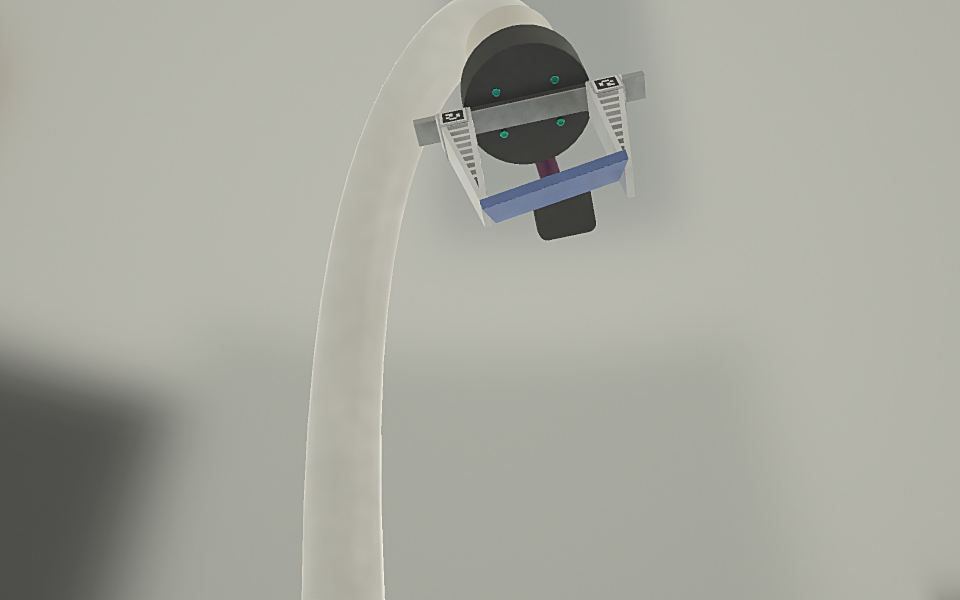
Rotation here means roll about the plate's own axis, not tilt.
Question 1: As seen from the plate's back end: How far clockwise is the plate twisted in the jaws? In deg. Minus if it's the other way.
+7
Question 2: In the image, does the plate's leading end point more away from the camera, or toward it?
toward
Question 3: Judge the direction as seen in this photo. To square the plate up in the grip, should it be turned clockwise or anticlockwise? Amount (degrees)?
clockwise, 7°
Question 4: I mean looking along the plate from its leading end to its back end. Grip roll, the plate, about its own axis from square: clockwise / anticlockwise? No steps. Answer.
anticlockwise
